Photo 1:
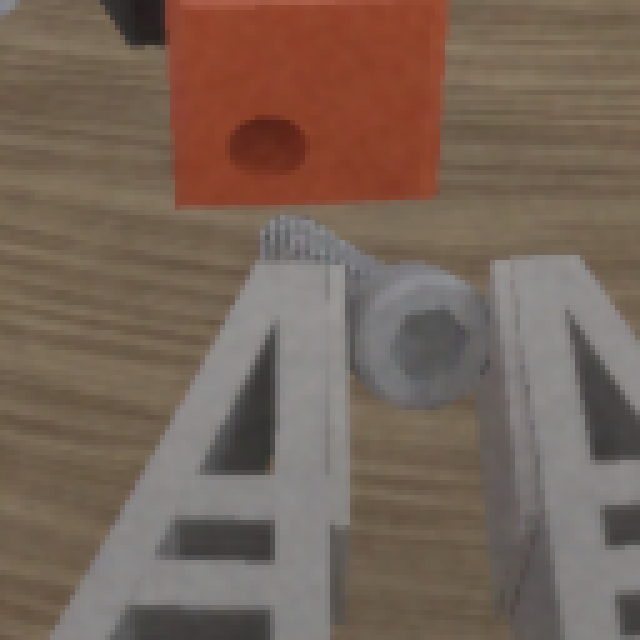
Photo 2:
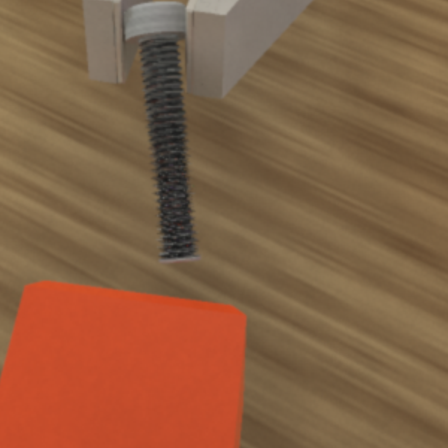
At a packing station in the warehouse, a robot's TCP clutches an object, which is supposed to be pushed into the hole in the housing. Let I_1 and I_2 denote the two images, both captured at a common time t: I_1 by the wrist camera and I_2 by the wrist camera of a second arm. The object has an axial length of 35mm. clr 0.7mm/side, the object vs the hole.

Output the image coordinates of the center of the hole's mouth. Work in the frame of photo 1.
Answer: (267, 148)

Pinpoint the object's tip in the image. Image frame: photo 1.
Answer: (289, 246)

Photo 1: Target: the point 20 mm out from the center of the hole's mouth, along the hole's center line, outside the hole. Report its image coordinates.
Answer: (279, 297)

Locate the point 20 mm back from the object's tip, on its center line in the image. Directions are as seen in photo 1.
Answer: (358, 295)

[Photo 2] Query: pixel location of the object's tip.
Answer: (180, 261)

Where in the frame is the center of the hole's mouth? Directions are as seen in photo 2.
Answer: (175, 352)

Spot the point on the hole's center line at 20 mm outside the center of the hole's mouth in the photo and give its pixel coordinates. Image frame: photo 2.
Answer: (195, 213)

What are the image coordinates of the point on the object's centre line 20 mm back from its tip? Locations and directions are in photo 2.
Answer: (165, 114)

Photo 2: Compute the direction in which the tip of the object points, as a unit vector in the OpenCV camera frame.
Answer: [0.09, 0.98, -0.19]

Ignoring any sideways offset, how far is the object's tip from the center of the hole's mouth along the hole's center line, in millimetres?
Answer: 12.9 mm

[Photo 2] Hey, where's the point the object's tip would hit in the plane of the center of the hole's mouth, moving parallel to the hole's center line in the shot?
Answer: (166, 353)

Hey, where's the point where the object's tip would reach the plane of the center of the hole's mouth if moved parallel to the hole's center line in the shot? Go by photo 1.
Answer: (281, 153)

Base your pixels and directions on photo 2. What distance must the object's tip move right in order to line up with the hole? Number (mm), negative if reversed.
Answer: +1.1

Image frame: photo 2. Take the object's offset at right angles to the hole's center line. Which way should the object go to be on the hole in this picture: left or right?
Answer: right

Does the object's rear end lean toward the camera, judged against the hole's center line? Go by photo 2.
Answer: yes

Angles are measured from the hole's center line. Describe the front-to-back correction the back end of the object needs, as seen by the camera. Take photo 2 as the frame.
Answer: Leaning away from the camera

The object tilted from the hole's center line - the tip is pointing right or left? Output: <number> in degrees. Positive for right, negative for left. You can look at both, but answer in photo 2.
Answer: +14

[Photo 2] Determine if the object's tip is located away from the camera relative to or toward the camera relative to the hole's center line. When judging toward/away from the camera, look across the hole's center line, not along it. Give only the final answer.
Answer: away
